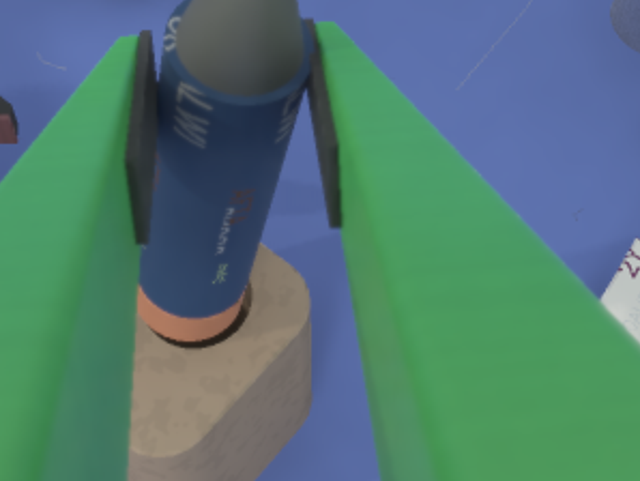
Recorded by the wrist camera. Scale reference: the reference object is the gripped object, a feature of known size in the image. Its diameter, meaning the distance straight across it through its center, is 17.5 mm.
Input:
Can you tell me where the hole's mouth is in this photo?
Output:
[196, 296]
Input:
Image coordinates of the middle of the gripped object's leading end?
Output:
[187, 293]
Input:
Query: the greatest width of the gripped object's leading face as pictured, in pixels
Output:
98 px
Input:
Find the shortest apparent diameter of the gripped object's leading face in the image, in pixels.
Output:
87 px
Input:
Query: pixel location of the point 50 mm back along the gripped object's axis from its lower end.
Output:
[225, 114]
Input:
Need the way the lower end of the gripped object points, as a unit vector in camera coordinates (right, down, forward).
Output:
[-0.19, 0.54, 0.82]
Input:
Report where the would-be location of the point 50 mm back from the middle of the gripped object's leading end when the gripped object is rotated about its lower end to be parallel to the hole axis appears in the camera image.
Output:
[150, 120]
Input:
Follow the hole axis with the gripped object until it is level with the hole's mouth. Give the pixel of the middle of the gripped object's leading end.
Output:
[189, 301]
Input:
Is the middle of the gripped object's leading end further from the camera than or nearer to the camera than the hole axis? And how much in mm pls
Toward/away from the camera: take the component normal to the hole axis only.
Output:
nearer, 0.5 mm
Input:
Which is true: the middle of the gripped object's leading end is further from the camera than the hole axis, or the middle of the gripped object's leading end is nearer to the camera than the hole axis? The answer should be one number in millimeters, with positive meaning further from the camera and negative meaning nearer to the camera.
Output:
-0.5
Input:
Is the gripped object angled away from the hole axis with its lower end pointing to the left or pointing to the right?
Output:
left
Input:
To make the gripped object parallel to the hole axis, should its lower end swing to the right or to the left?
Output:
right
